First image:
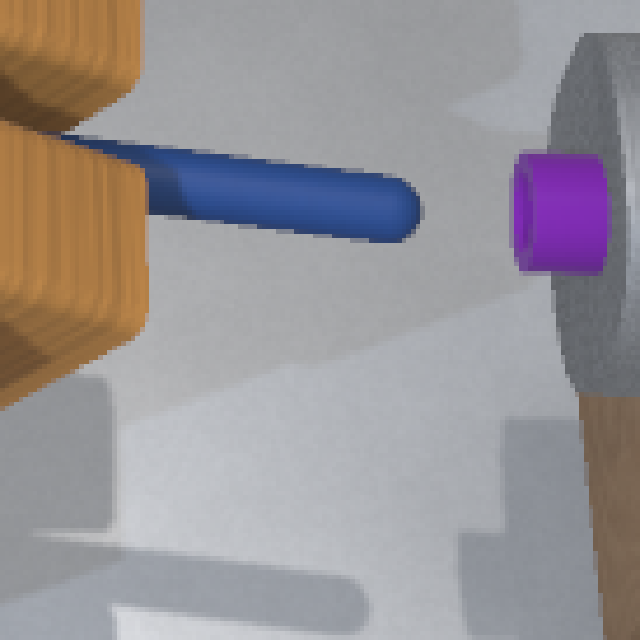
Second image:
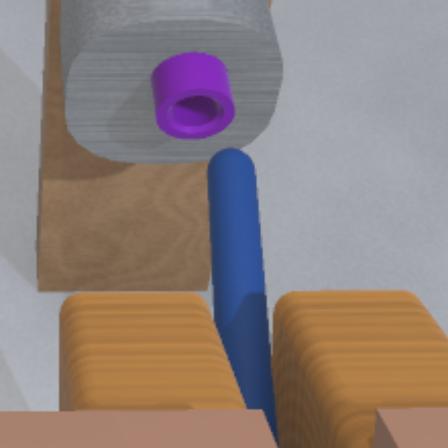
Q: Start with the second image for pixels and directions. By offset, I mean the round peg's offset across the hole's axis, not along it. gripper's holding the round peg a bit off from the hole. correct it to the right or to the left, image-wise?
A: to the left
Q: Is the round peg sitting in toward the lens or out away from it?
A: in
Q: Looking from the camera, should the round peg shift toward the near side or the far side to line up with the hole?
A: Far side
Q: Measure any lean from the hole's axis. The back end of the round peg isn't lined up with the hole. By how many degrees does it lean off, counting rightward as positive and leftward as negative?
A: -6°
